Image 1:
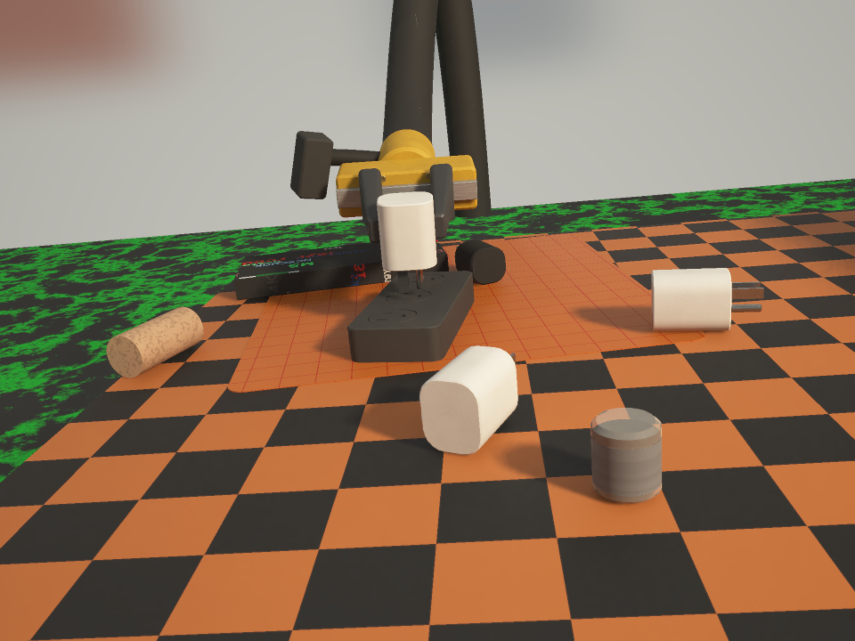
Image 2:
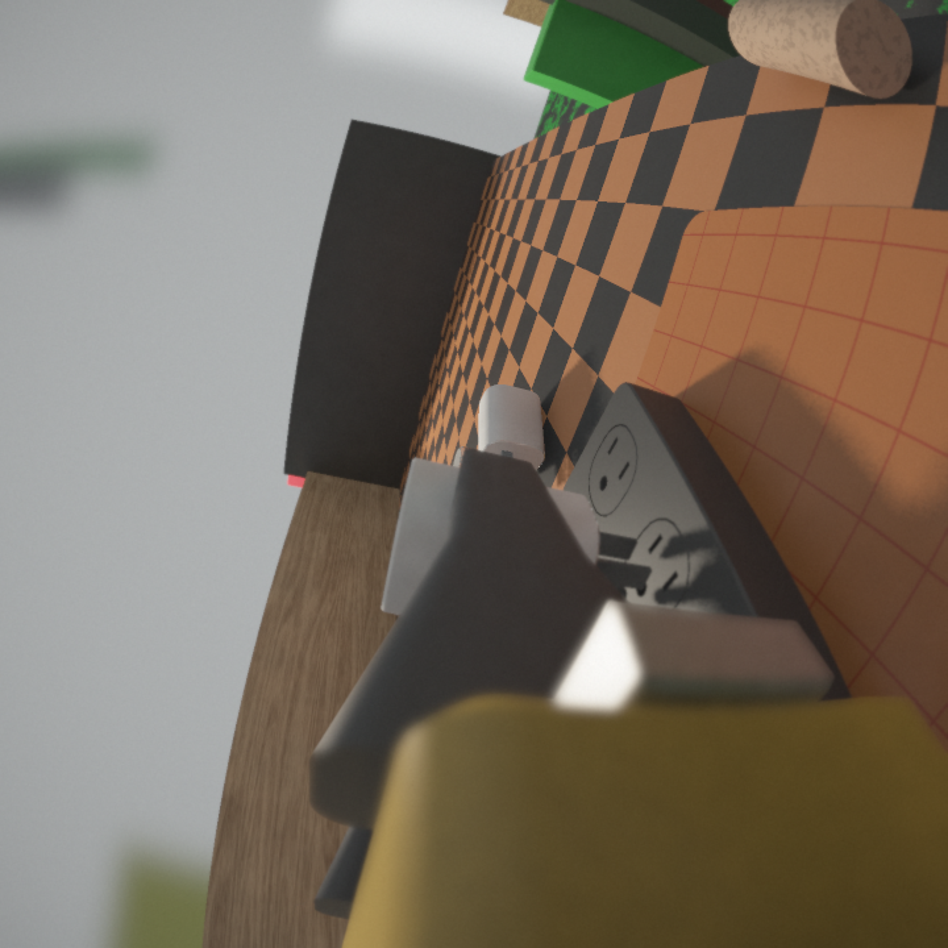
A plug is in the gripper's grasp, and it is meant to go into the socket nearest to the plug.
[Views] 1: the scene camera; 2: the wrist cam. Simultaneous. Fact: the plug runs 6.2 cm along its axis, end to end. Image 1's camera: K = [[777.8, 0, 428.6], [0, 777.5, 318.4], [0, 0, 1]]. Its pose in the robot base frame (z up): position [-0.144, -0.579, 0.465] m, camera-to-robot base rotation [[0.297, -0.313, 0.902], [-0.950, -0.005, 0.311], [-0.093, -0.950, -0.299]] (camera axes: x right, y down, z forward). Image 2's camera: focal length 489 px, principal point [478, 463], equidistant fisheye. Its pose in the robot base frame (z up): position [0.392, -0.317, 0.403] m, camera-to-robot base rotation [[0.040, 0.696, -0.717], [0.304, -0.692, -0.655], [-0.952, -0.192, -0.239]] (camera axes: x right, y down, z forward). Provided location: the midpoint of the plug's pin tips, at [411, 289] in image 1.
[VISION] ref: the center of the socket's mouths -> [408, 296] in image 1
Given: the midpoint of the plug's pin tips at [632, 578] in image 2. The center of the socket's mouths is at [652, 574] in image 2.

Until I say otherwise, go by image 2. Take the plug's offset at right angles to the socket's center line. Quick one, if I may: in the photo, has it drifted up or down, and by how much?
Down, 2 mm
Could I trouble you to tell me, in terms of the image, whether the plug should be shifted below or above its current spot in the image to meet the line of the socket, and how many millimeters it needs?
Above, 2 mm
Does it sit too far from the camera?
Yes.
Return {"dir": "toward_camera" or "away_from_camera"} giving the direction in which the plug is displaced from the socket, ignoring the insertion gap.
{"dir": "away_from_camera"}
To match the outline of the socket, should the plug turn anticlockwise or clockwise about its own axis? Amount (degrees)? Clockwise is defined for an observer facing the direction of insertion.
clockwise, 13°
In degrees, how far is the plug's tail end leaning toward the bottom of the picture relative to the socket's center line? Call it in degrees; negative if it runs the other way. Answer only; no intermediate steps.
-3
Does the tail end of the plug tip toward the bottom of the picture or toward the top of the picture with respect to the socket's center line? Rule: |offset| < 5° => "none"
none
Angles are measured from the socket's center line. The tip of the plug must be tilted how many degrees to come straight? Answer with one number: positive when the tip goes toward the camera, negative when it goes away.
-6°
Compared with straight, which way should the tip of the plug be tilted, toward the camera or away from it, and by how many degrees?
Away from the camera, 6°
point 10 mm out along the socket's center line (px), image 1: [407, 282]
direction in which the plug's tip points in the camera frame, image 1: [0.06, 0.91, 0.41]
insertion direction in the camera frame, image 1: [0.09, 0.95, 0.30]
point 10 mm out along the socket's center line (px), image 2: [621, 571]
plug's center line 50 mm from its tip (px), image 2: [446, 544]
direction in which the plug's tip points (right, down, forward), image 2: [0.97, 0.22, 0.12]
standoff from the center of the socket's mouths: 5 mm
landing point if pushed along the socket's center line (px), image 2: [647, 580]
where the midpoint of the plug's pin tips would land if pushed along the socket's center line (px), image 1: [412, 296]
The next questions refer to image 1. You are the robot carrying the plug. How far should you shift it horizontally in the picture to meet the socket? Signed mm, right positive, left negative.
-2 mm
